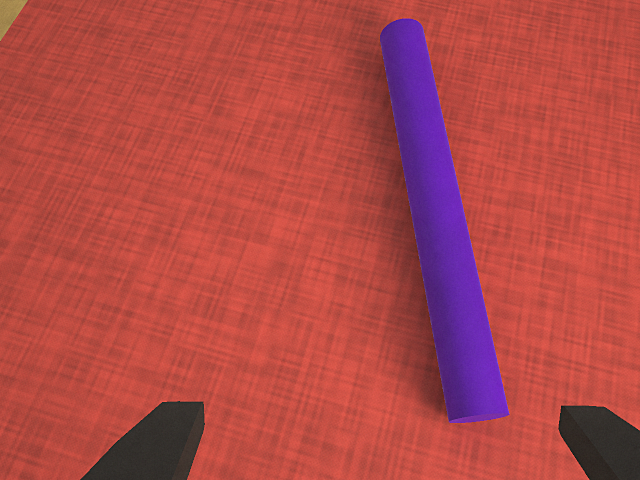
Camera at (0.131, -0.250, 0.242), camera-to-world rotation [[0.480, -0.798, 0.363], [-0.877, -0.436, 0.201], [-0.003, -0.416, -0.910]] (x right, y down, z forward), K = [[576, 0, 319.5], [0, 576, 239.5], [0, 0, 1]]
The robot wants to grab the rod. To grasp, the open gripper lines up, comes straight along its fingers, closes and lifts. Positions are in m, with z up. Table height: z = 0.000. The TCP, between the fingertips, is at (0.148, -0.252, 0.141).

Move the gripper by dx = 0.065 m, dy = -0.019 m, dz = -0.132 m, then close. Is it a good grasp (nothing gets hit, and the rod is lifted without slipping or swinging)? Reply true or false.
true
